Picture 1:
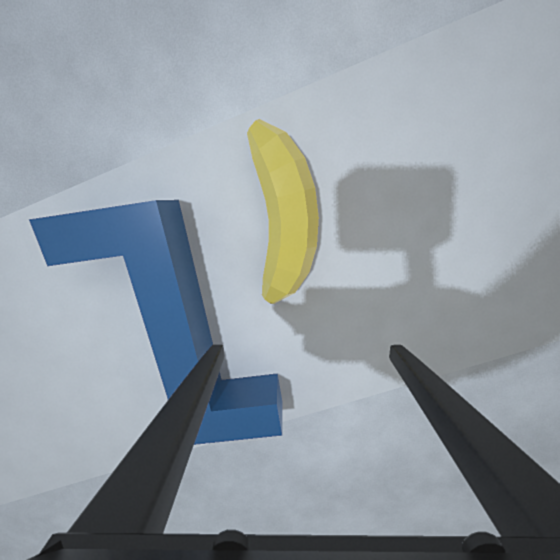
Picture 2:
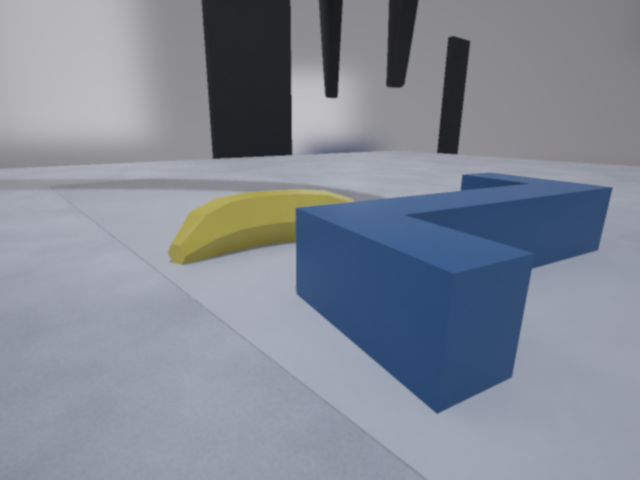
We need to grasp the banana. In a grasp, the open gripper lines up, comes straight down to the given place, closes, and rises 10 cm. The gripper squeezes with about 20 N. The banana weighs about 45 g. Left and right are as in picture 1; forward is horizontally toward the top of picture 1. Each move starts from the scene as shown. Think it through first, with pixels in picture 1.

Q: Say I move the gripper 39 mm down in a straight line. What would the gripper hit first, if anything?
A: Path of the gripper's tip: [306, 351] to [300, 313]
Height above the table: 77 mm to 37 mm
Nothing is in the way.
Answer: Nothing

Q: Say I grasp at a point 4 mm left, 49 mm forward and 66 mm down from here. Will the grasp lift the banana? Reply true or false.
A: Open fingertips: [235, 219] and [350, 219]
Their height above the table: 10 mm
Way in: clear.
The fingers overlap it by 15 mm from their tips.
Width at the pads: 29 mm
Once gripped, the pads press on it about 5° from head-on.
Weight: about 45 g
Center of mass: [286, 219], 4 mm horizontally from the middle of where it's gripped
The pads can hold that.
Answer: true
